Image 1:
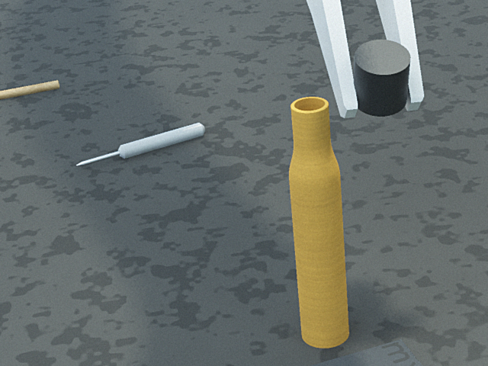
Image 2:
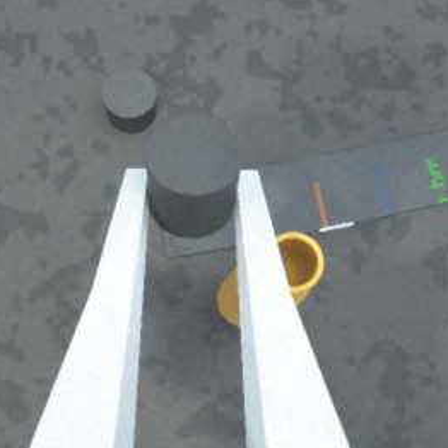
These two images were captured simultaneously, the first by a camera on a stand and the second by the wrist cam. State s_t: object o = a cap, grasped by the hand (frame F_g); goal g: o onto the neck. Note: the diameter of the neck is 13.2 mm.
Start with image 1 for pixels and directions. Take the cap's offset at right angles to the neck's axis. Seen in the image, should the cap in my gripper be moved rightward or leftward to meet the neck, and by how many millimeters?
Leftward, 23.8 mm
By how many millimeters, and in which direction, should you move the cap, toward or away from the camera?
7.8 mm away from the camera
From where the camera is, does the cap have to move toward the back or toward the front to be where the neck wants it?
back
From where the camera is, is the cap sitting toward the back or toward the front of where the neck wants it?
front
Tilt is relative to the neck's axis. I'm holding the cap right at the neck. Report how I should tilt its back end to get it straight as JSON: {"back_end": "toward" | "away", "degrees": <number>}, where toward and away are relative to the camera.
{"back_end": "away", "degrees": 16.8}
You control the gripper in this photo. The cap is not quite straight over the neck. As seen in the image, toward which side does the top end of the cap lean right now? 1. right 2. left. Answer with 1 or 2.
1
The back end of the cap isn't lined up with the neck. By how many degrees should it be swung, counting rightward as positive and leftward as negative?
-3.8°
